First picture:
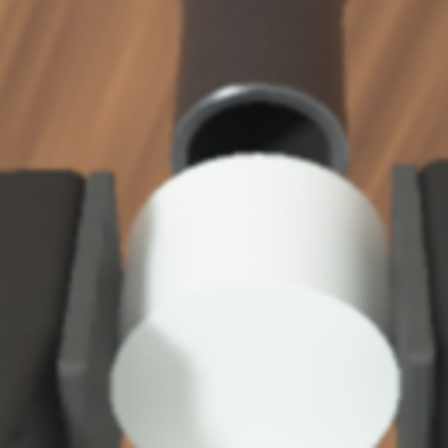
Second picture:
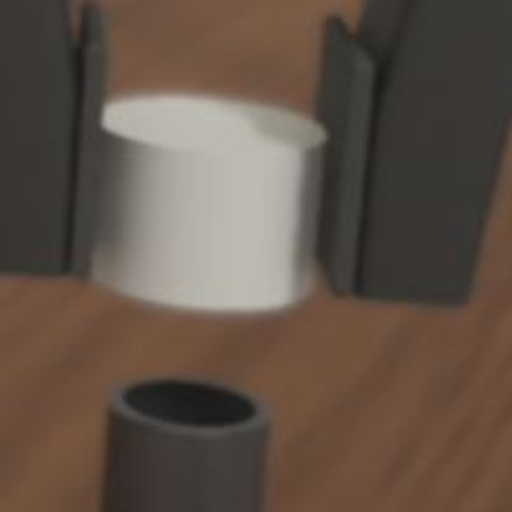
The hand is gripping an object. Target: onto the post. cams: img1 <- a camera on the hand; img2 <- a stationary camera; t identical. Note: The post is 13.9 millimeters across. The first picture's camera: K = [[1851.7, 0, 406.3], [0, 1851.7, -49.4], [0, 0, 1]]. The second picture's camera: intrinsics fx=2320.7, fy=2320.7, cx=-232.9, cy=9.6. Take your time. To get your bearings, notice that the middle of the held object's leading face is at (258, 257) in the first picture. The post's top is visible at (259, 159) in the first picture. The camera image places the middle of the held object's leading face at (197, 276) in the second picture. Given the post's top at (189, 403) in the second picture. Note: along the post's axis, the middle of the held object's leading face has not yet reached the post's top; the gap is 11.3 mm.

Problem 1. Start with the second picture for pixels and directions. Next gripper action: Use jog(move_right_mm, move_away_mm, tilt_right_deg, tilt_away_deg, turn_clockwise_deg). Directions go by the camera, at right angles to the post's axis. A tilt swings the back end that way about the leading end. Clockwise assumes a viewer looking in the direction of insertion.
jog(0.1, -0.1, 0, 0, 0)
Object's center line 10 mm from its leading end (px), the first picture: (256, 355)
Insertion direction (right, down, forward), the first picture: [-0.05, -0.53, 0.85]
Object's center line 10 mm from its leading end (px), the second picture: (207, 162)
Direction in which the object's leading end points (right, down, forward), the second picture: [-0.04, 0.98, 0.20]
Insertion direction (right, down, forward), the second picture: [-0.04, 0.98, 0.19]
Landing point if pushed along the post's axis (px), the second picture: (187, 402)
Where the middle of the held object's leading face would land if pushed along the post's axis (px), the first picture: (261, 160)
